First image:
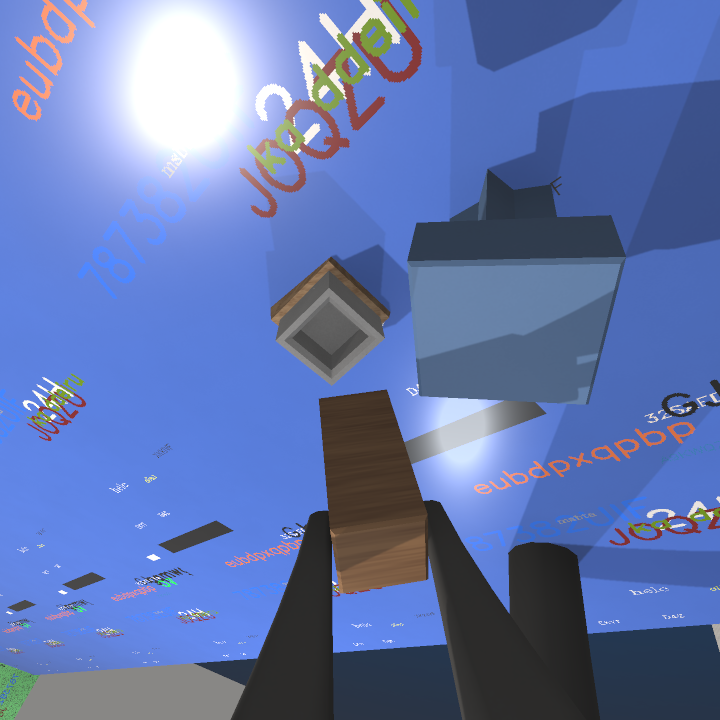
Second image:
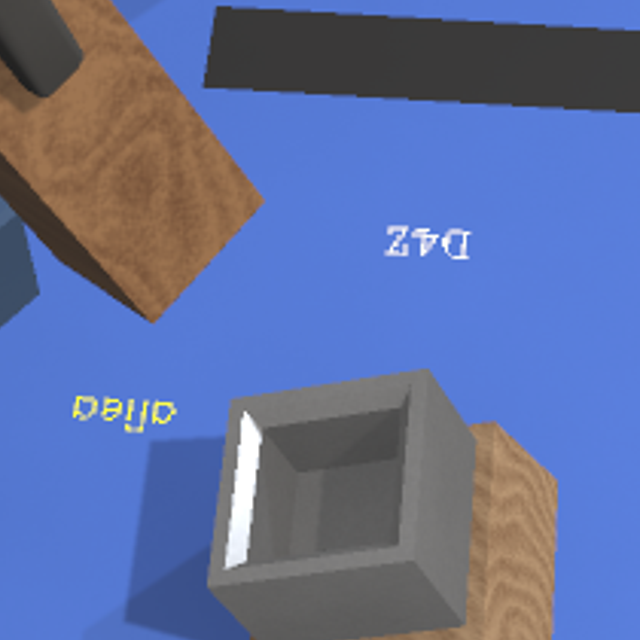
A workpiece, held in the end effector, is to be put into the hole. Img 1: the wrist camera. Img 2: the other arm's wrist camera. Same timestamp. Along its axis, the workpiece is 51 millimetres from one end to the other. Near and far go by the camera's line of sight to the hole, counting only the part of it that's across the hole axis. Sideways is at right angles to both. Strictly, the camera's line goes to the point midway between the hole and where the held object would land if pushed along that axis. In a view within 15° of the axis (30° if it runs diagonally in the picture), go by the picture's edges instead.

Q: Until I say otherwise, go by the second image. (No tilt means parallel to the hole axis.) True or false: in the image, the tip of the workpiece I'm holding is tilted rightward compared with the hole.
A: True
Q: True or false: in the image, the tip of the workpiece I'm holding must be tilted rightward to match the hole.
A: False
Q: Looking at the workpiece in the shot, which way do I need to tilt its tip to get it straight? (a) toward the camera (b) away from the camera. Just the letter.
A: b
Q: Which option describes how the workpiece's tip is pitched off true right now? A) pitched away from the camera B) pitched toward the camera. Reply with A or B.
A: B
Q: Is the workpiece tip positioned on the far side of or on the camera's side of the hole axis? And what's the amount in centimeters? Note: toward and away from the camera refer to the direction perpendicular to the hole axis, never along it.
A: Far side, 0.80 cm
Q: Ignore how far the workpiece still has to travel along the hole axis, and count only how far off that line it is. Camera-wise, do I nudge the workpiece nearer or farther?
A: nearer
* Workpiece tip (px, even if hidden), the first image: [355, 420]
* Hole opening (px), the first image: [330, 339]
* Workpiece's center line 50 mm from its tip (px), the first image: [382, 555]
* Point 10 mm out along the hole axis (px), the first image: [330, 351]
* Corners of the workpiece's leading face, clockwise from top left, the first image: [321, 399], [383, 390], [387, 440], [328, 448]
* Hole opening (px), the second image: [318, 476]
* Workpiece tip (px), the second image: [164, 235]
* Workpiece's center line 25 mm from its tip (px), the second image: [58, 109]
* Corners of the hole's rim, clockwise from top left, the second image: [255, 421], [396, 399], [385, 535], [239, 554]
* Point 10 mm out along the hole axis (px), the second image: [288, 439]
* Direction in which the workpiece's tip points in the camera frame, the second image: [0.39, 0.56, 0.73]
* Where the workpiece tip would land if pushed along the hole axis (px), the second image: [311, 424]
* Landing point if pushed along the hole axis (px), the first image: [349, 349]
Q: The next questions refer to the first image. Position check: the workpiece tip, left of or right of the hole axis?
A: Right
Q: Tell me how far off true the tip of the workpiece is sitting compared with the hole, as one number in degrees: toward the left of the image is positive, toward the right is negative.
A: 4°
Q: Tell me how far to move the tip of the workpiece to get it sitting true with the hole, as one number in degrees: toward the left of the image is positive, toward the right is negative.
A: -4°
